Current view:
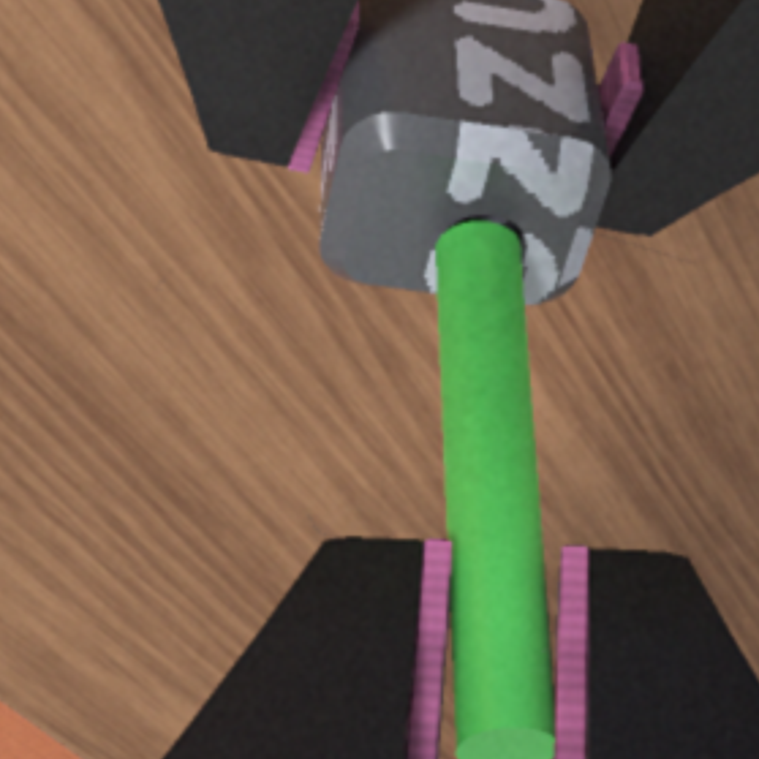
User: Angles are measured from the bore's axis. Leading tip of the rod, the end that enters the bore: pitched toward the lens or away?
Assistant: Toward the lens

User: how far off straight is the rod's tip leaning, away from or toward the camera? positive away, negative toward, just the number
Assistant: -8°

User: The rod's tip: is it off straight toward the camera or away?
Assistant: Toward, by 8°.

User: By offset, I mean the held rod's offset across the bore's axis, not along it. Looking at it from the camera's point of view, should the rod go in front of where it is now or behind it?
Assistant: behind

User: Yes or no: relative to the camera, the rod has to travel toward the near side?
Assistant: No
